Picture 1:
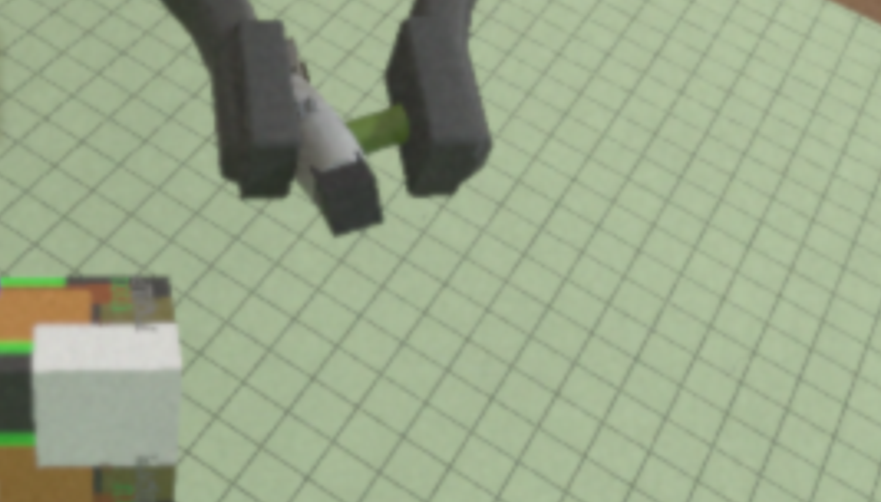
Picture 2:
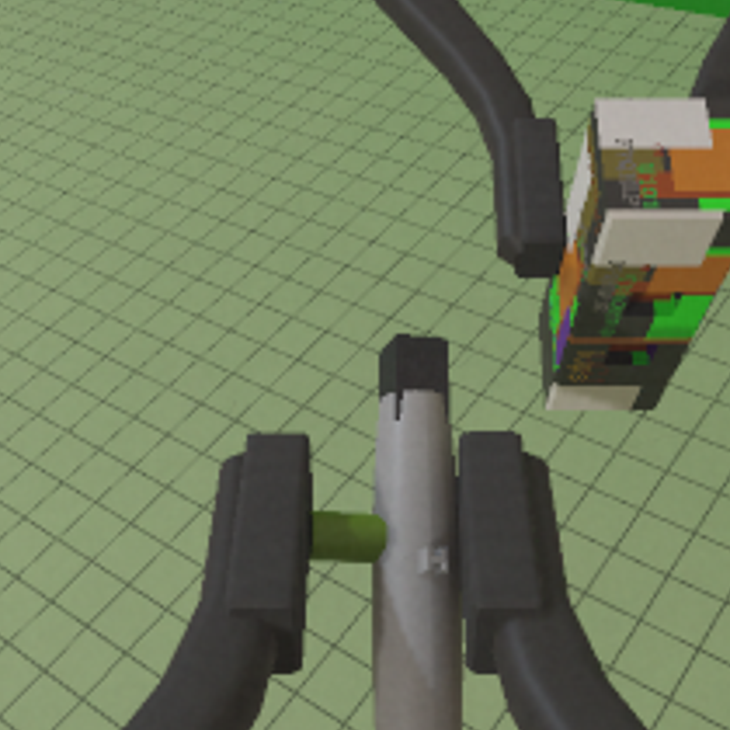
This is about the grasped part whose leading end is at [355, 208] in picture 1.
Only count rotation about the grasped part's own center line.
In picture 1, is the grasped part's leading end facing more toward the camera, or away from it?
Toward
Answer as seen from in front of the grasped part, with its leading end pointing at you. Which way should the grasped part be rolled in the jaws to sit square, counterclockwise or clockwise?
Clockwise
